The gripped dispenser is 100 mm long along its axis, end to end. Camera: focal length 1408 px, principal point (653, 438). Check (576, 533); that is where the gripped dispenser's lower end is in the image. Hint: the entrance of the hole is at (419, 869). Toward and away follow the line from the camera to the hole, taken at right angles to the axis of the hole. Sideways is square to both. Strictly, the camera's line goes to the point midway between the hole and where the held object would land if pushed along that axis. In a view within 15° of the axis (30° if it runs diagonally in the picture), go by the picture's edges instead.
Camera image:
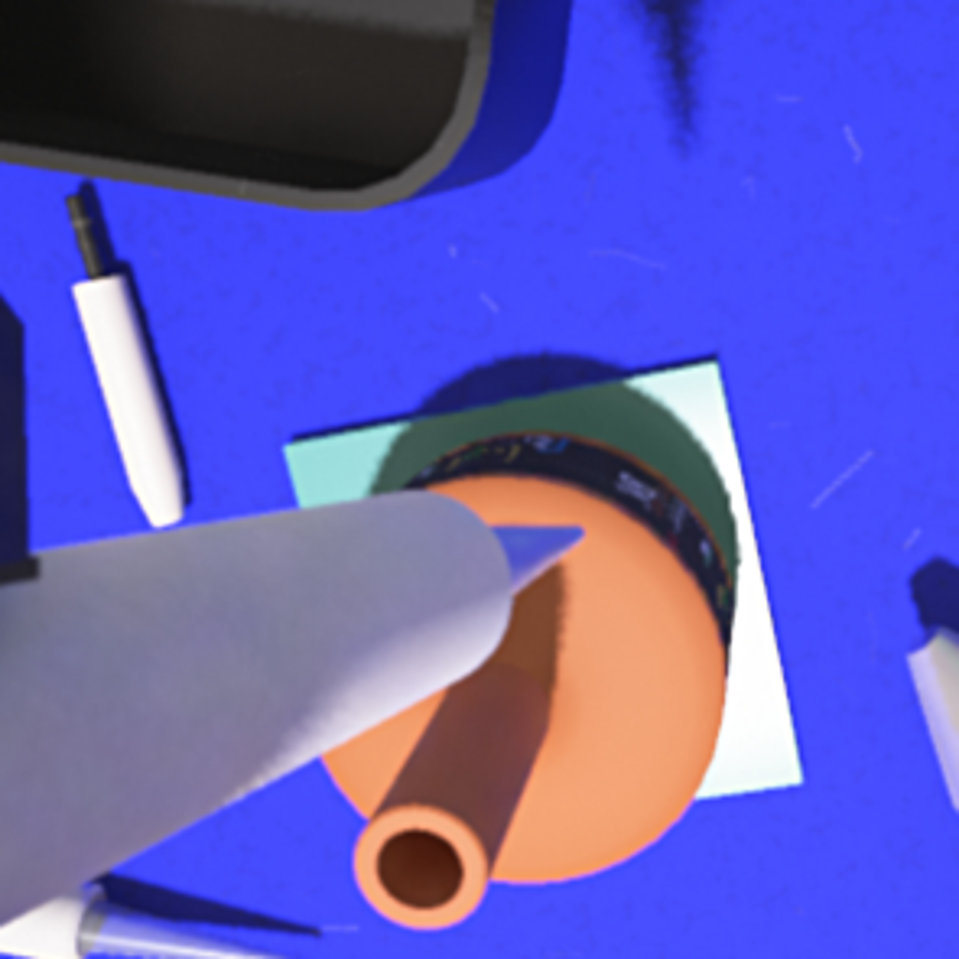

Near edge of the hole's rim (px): (438, 833)
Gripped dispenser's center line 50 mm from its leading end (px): (363, 606)
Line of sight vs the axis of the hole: 34°
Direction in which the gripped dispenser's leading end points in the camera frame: [0.22, -0.03, 0.98]
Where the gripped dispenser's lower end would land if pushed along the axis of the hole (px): (584, 518)
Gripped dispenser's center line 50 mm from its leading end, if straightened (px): (456, 766)
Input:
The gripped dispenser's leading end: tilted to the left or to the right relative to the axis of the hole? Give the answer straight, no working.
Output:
Right
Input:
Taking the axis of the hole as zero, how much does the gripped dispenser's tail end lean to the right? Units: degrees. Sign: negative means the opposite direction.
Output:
-11
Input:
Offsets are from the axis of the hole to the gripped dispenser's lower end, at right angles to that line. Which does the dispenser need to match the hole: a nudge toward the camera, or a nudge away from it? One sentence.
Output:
It needs a nudge away from the camera.
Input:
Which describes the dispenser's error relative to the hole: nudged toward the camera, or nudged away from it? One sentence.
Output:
It's nudged toward the camera.
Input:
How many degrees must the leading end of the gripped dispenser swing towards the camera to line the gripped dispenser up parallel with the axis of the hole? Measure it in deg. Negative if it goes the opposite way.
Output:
7
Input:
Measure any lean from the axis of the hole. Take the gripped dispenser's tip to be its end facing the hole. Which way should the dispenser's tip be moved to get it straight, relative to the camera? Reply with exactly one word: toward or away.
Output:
toward
